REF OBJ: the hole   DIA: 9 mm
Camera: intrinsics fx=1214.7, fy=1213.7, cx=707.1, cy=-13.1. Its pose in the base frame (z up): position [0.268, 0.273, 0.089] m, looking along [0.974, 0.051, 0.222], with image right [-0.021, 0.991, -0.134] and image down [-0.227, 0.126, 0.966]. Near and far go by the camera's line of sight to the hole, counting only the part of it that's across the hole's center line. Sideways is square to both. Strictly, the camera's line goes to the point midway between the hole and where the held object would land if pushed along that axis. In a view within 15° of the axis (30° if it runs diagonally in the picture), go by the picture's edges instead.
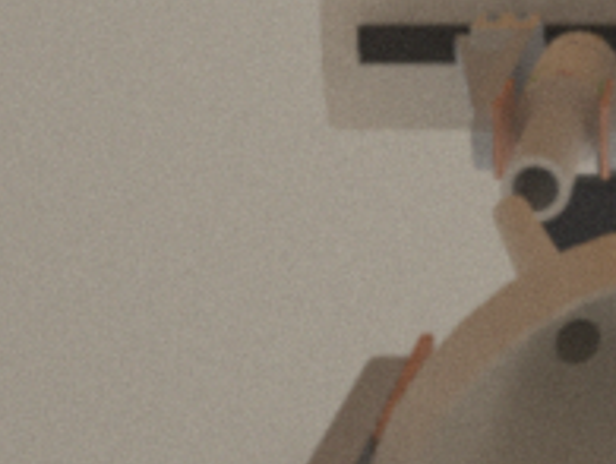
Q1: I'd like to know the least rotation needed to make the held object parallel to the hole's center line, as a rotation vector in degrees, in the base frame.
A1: [-1, 2, 19]
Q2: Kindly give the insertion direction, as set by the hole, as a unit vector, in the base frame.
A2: [1.00, 0.02, 0.04]
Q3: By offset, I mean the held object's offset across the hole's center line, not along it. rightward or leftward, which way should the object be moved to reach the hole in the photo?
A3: rightward
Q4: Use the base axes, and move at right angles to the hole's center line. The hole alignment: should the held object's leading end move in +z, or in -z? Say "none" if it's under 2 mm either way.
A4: +z
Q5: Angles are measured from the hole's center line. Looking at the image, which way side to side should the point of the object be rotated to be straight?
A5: Right
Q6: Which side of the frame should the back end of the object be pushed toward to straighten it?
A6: Left
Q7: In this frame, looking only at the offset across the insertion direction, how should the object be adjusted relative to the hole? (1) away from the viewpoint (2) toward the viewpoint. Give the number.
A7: 1
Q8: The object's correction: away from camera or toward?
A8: Away from the camera.
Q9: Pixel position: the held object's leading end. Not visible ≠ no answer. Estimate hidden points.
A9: [511, 213]
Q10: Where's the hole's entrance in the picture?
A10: [535, 188]
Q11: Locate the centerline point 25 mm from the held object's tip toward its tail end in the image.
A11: [541, 271]
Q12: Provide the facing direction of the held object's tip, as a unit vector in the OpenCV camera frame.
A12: [-0.33, -0.18, 0.93]
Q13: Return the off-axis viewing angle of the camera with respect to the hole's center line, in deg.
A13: 21
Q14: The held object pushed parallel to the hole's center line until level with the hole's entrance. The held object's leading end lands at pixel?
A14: [527, 174]
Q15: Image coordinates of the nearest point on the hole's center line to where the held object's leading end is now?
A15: [520, 229]
